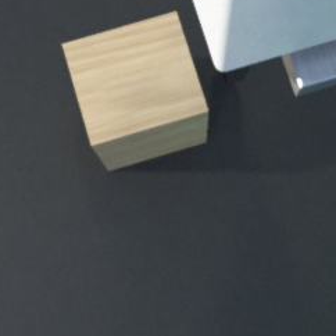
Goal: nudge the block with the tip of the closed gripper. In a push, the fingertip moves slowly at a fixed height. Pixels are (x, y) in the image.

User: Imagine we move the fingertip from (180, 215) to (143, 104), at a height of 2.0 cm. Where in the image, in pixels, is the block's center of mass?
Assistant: (139, 97)

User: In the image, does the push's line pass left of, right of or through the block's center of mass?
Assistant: Through it

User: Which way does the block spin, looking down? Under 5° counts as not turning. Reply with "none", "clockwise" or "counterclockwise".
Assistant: none
